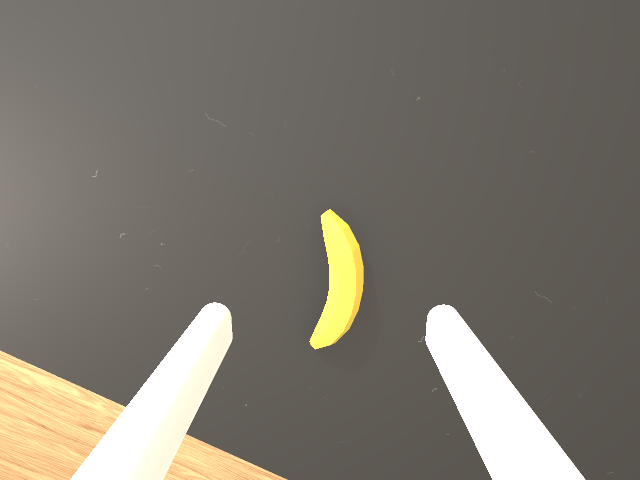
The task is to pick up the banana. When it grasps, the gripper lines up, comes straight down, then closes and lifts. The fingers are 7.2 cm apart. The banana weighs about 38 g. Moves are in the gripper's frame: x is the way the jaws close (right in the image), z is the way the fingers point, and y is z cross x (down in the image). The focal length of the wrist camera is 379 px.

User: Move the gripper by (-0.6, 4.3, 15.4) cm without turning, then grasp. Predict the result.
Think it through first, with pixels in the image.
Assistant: Open fingertips: (276, 284) and (367, 285)
Their height above the table: 0.6 cm
Way in: clear.
The fingers overlap it by 1.7 cm from their tips.
Width at the pads: 2.6 cm
Once gripped, the pads press on it about 5° from head-on.
Weight: about 38 g
Center of mass: (340, 286), 0.5 cm horizontally from the middle of where it's gripped
The pads can hold that.
Answer: It's held firmly, and lifts cleanly.

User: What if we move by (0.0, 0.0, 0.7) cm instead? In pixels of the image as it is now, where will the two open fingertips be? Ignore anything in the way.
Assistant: (237, 317) and (421, 319)

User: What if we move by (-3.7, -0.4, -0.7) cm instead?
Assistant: (123, 322) and (324, 324)

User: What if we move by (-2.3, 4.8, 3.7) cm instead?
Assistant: (210, 379) and (354, 381)

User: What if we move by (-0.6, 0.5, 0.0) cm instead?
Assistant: (216, 336) and (407, 338)
